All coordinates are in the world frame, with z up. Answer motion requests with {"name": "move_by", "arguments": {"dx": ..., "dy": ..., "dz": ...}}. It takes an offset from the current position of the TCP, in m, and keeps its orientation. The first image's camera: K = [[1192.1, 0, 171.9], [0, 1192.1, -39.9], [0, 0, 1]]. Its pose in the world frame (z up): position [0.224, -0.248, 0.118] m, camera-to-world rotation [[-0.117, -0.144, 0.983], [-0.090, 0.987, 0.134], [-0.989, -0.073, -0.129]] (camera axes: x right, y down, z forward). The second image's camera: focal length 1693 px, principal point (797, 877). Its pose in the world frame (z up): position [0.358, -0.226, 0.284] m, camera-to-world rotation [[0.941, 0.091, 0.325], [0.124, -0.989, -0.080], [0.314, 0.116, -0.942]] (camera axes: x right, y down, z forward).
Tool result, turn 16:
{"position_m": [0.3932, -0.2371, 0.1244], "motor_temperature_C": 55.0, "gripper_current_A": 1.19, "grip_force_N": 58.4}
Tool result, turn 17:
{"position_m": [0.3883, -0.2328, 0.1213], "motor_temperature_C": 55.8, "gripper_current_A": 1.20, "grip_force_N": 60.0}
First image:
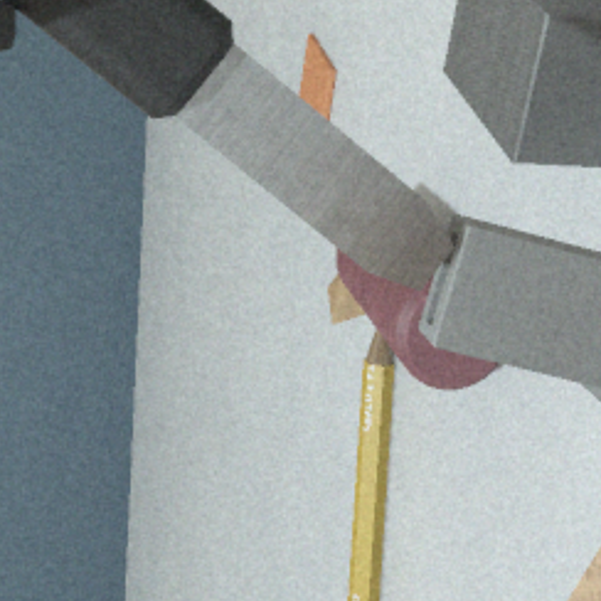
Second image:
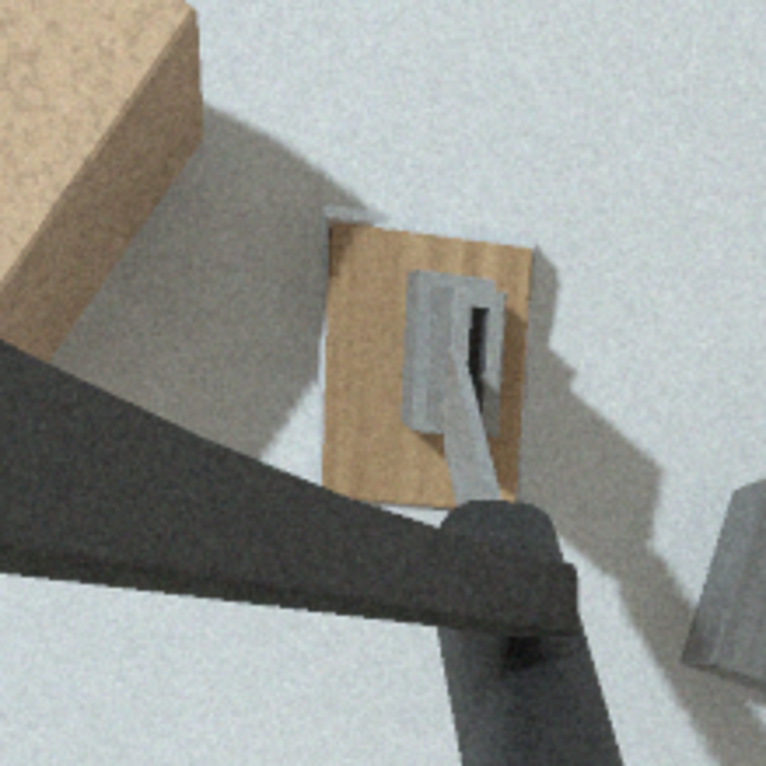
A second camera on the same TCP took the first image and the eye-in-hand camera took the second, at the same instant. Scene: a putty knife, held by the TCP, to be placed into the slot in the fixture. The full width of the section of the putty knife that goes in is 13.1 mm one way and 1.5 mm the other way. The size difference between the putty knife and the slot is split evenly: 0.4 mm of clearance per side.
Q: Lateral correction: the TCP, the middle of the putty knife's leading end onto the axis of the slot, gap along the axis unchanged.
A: {"name": "move_by", "arguments": {"dx": 0.0037, "dy": 0.0024, "dz": 0.0004}}

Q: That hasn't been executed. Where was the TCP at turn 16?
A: [0.3932, -0.2371, 0.1244]

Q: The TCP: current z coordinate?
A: 0.1213

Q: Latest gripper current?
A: 1.20 A

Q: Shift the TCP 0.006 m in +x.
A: {"name": "move_by", "arguments": {"dx": 0.0060, "dy": 0.0000, "dz": 0.0000}}
